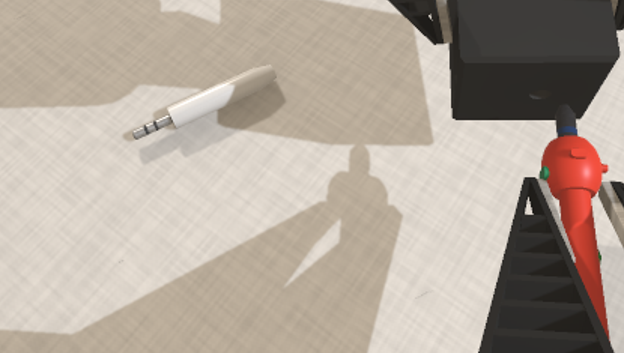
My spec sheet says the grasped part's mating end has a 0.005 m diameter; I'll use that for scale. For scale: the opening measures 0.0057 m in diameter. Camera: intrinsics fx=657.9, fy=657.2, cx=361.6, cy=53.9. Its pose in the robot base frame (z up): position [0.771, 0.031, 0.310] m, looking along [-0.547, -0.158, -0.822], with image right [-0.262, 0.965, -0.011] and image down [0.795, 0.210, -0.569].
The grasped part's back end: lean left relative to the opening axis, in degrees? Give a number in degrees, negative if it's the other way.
0

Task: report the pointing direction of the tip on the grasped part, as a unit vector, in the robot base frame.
[-0.98, -0.20, 0.02]

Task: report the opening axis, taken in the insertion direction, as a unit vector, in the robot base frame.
[-0.96, -0.23, 0.14]

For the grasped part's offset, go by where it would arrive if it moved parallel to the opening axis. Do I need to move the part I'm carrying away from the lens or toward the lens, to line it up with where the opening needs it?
I need to move it toward the lens.

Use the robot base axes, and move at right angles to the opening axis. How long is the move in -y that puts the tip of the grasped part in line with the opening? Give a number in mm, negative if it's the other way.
+5.9

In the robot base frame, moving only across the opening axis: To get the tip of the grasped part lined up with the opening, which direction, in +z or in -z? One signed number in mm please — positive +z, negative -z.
+1.4

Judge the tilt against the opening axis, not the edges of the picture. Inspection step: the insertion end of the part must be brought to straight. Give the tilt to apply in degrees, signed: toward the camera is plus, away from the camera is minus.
7°

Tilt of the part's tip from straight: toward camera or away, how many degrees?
Away, 7°
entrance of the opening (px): (540, 94)
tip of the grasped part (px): (563, 106)
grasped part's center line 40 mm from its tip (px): (582, 262)
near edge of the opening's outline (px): (539, 90)
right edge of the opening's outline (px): (551, 93)
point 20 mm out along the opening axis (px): (548, 169)
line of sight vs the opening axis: 67°
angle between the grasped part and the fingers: 36°
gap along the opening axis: 2.6 mm
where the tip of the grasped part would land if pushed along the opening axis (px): (562, 97)
